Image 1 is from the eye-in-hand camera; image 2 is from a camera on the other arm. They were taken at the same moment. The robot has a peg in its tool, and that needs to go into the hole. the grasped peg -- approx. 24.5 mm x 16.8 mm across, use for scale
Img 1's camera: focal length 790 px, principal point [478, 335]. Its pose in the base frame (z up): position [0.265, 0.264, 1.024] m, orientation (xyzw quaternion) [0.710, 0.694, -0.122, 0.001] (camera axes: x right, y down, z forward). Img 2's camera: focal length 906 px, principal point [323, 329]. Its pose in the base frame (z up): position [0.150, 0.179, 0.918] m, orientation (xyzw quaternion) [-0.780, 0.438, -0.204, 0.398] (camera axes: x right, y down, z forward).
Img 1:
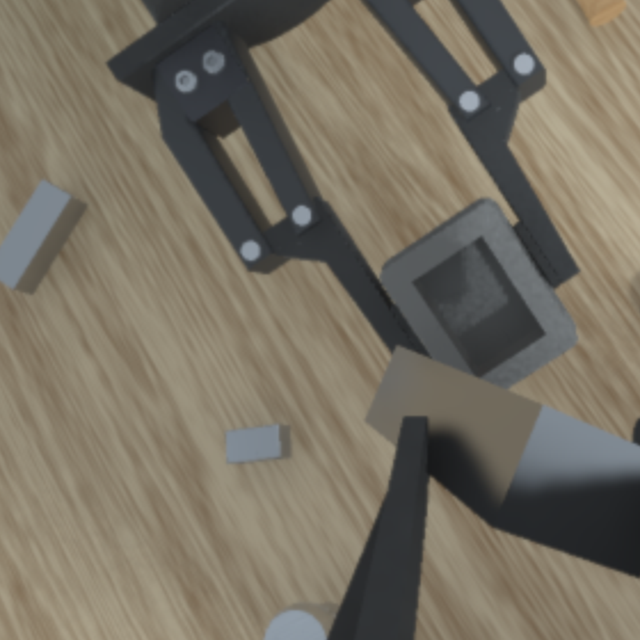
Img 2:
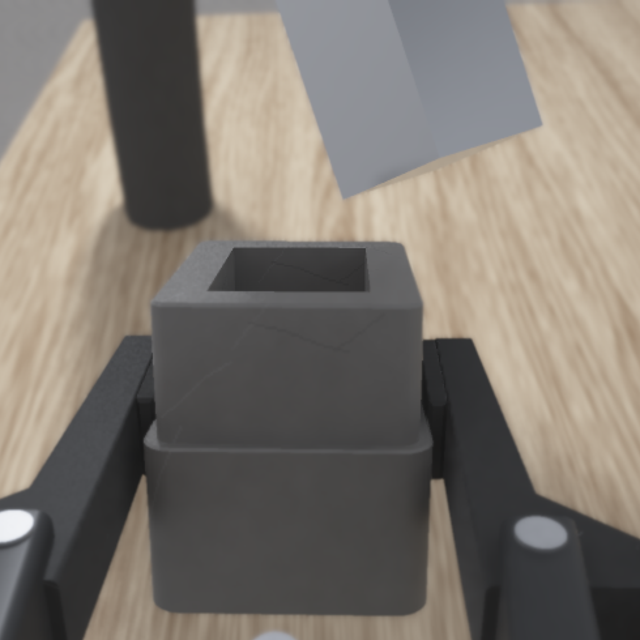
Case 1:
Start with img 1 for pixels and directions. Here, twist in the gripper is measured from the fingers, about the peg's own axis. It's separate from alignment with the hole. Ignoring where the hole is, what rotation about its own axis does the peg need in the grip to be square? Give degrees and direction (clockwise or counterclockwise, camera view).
24° counterclockwise
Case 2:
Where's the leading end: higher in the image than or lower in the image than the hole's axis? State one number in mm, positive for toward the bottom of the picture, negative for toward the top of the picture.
+19
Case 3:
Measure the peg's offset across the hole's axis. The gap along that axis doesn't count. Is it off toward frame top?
No
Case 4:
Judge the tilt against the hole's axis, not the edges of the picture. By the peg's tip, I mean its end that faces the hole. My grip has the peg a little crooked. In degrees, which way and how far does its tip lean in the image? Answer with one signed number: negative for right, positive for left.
22°
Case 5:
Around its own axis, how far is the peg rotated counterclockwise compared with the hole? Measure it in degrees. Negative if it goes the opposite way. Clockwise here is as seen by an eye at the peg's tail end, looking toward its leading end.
+31
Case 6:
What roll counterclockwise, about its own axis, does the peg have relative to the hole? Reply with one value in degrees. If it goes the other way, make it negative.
+31
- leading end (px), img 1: [432, 403]
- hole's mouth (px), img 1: [479, 308]
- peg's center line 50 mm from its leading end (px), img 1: [537, 463]
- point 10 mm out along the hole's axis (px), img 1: [479, 314]
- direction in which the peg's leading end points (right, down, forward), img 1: [-0.37, -0.10, 0.92]
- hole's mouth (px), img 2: [294, 267]
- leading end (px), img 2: [437, 165]
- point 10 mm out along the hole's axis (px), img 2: [294, 187]
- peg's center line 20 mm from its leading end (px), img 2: [389, 19]
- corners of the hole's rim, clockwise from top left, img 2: [233, 247], [365, 247], [370, 292], [206, 291]
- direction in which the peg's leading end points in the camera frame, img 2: [0.32, 0.94, 0.08]
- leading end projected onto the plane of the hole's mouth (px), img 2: [434, 252]
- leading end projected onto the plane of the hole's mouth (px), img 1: [435, 391]
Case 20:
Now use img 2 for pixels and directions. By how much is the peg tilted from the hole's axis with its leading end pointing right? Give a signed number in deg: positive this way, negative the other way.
+20
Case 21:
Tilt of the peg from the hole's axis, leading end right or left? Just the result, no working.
right
